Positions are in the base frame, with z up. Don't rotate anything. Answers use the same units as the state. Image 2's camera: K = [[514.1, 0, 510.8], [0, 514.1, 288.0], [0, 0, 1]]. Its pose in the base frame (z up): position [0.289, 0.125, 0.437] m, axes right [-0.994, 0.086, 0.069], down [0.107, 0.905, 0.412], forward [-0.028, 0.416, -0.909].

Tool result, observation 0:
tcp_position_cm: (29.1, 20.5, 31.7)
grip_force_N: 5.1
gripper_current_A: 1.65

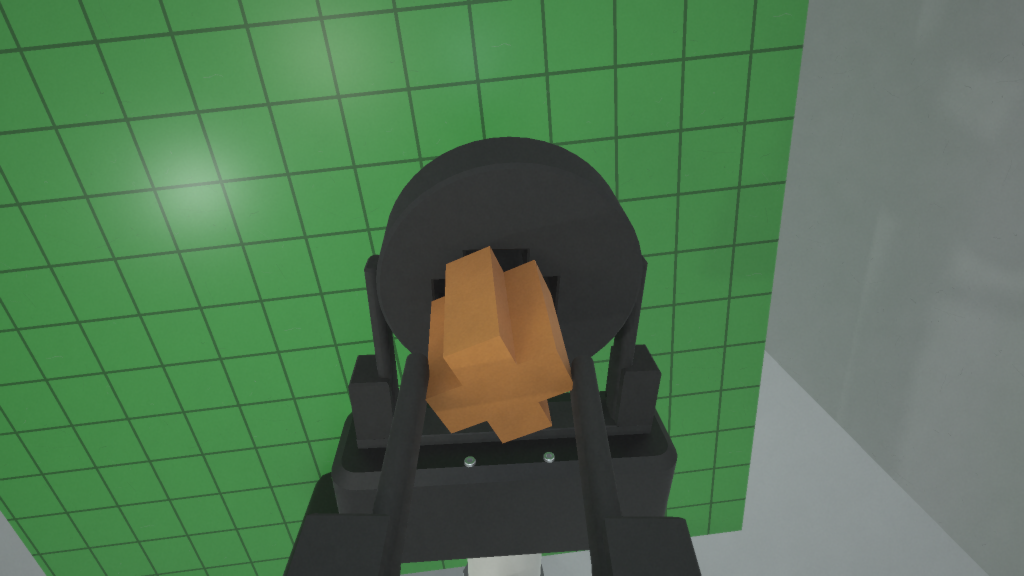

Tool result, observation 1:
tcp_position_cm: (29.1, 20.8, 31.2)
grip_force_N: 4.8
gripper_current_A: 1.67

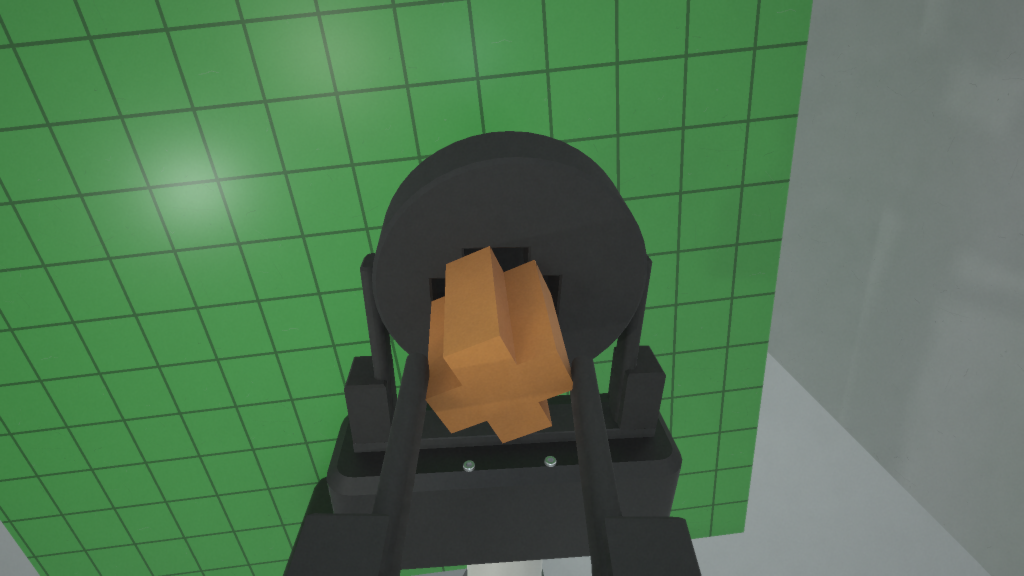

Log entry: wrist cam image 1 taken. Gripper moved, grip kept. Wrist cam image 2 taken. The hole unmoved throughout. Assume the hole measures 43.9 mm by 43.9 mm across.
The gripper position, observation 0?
(29.1, 20.5, 31.7)

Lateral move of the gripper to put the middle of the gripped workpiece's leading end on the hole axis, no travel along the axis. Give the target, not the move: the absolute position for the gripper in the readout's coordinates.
(29.0, 21.1, 31.2)

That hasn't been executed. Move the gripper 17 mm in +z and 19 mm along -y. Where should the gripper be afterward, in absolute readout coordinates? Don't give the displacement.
(29.1, 18.9, 32.9)
